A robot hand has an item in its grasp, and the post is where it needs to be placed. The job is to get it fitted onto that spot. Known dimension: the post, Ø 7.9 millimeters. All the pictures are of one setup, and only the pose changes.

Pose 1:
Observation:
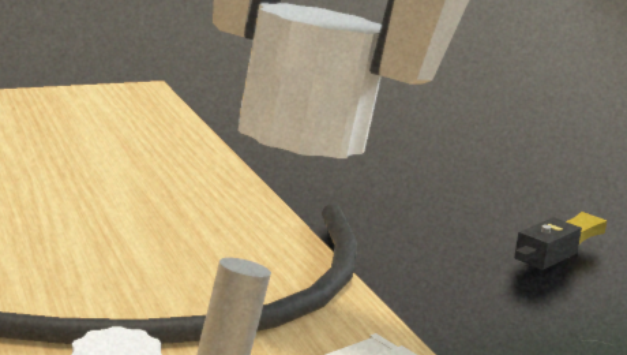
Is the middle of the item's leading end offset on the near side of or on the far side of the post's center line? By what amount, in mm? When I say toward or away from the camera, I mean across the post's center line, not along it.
7.2 mm to the far side

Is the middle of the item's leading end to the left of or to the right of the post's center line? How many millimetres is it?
3.3 mm right

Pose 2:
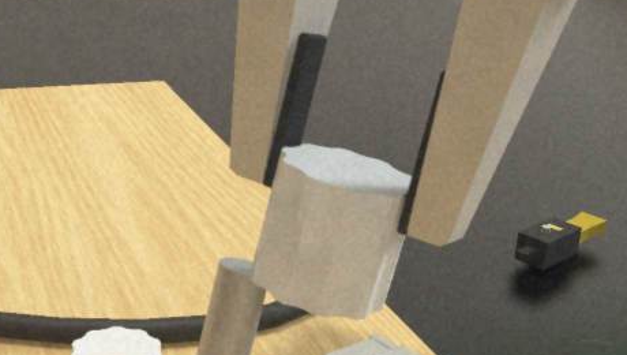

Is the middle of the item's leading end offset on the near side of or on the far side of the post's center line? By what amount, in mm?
4.8 mm to the near side

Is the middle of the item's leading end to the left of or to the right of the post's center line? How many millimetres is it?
10.7 mm right

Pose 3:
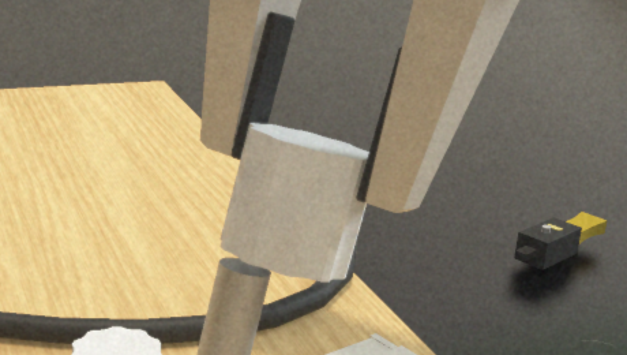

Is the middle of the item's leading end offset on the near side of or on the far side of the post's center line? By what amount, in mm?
1.1 mm to the far side

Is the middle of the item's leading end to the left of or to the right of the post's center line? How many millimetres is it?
5.0 mm right

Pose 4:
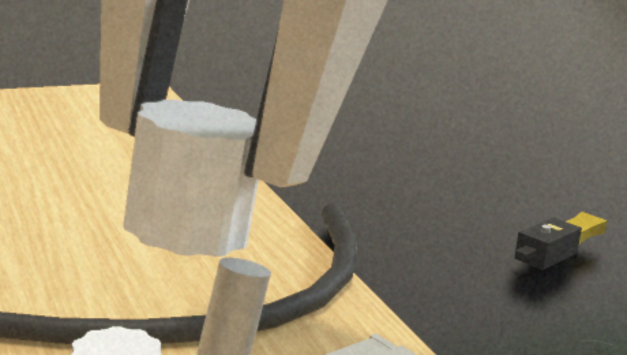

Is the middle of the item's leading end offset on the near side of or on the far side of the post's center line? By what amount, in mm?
6.7 mm to the far side

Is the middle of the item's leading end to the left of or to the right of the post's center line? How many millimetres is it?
9.9 mm left

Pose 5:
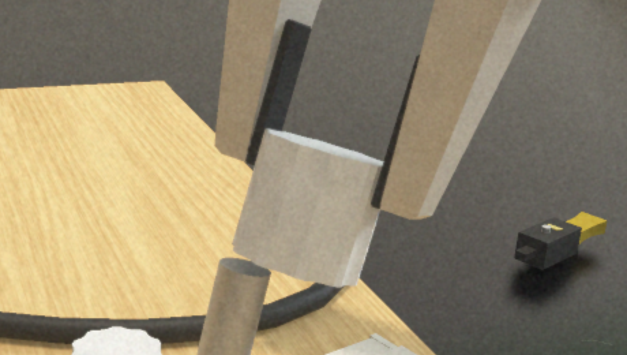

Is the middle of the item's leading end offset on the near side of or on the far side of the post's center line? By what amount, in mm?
1.3 mm to the far side

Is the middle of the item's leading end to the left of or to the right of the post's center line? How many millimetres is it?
6.8 mm right

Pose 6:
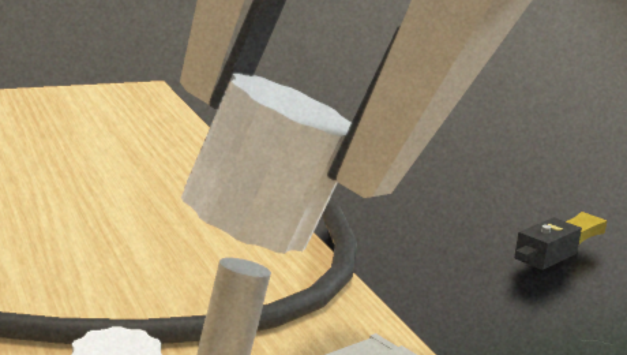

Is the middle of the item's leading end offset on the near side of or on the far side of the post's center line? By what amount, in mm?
3.6 mm to the near side

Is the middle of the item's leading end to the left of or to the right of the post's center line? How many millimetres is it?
1.9 mm left

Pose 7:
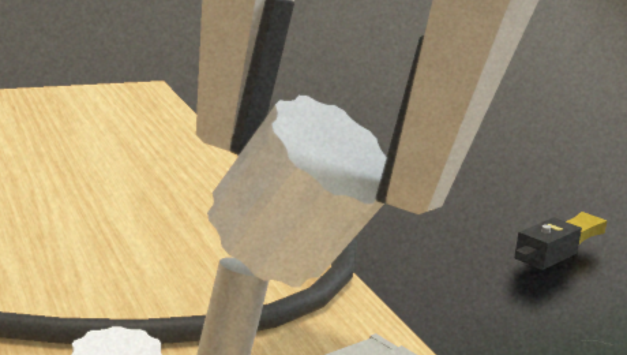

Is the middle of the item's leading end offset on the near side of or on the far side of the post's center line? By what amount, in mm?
2.8 mm to the near side

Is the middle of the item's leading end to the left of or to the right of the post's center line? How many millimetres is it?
1.9 mm right

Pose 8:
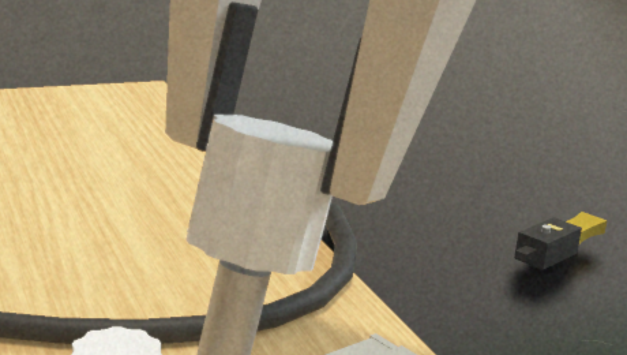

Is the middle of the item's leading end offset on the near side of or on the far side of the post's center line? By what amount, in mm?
0.0 mm

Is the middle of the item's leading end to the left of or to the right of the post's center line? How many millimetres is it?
0.0 mm
